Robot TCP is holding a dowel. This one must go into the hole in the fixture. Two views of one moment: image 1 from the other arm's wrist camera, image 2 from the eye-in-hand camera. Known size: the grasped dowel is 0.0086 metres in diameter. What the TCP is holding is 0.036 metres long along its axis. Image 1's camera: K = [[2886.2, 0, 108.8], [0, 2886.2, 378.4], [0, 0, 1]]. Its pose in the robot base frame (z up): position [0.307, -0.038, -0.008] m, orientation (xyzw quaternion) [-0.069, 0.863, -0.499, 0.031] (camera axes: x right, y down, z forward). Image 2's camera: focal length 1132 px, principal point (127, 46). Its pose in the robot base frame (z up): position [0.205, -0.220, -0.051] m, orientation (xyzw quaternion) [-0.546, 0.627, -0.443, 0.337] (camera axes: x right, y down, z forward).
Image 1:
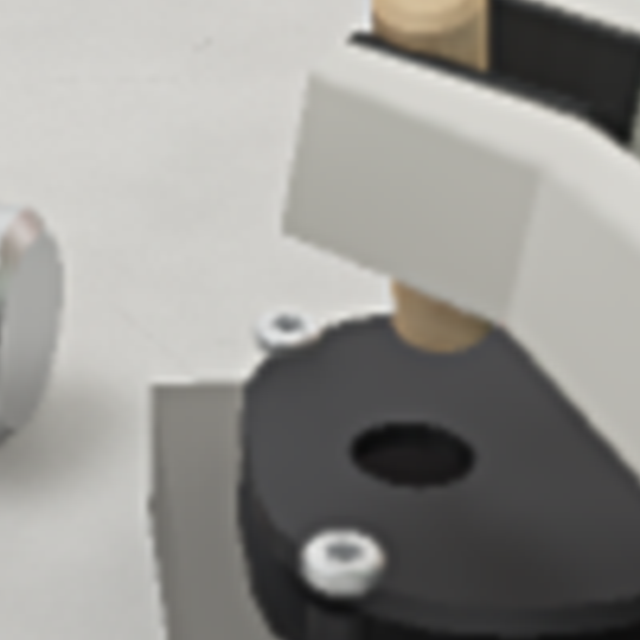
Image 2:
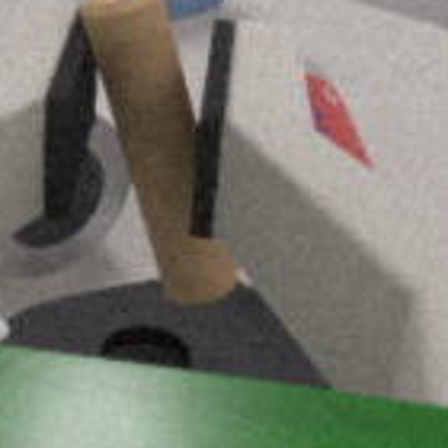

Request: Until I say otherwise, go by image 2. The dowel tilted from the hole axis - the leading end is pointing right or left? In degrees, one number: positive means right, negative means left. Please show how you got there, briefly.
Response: Leading end at (203, 289)
30 mm back along its center line: (134, 48)
If it were straight, that would be at (228, 43)
The difference has a component of 93.1 px left
At about 9.65 px/mm, that's 93.1 / 9.65 = 9.6 mm
Its top leans asin(9.6 / 30) = 19° that way, so its leading end points right
Answer: 19
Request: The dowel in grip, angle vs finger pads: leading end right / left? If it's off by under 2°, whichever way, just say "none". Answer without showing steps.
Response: right
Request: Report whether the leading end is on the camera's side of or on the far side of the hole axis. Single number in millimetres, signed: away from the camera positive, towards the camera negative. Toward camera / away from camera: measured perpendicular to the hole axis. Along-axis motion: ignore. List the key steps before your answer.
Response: Image 2: leading end at (203, 289), hole at (145, 353)
Image 1: leading end at (445, 322), hole at (412, 454)
Let g be the gap along the axis, d the offset away from image 2's camera, and s the offset to the right in image 2
s ≈ 5.9 mm
In image 2 it looks 7.6 mm out along the axis: 0.79 g + 0.61 d - 0.02 s = 7.6
In image 1 it looks 1.9 mm across the axis (right is positive): -0.96 d + 0.29 s = 1.9
Solving: g = 9.9 mm, d = -0.2 mm
Answer: -0.2
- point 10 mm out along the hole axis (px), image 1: (420, 350)
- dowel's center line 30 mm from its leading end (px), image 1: (430, 50)
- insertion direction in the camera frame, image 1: [-0.02, 0.87, 0.50]
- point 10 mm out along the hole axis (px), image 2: (151, 281)
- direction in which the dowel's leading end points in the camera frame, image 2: [0.26, 0.90, 0.34]
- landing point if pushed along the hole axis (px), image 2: (195, 360)
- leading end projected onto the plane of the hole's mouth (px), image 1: (436, 422)
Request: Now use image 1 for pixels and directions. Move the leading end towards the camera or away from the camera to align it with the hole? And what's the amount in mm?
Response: towards, 5.6 mm
